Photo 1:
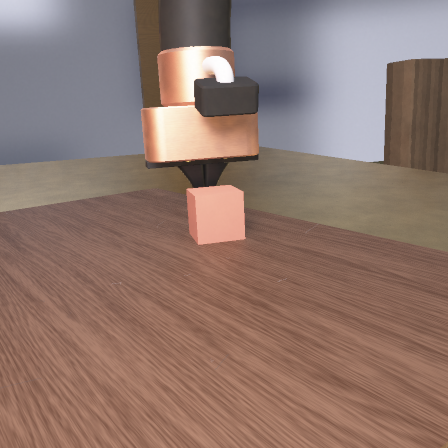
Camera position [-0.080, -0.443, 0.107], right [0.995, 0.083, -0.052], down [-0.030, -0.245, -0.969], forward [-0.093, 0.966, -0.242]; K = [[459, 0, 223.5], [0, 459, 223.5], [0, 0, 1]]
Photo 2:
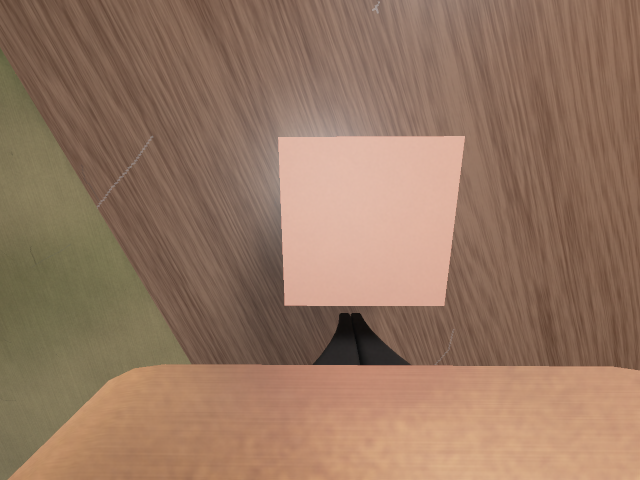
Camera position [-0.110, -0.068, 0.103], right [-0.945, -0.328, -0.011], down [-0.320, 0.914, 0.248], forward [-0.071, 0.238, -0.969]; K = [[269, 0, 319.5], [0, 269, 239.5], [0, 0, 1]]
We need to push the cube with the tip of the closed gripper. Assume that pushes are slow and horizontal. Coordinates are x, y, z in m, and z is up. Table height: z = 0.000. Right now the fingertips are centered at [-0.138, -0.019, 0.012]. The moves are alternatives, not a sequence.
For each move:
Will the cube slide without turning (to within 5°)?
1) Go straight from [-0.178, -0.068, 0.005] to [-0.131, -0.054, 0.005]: No.
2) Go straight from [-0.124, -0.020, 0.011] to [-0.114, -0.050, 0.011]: No.
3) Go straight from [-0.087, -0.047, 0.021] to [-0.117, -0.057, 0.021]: Yes.
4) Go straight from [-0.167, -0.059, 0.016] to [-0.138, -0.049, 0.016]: No.
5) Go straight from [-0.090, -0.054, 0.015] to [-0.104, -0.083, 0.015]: No.
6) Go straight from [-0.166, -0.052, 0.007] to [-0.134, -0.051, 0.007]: No.
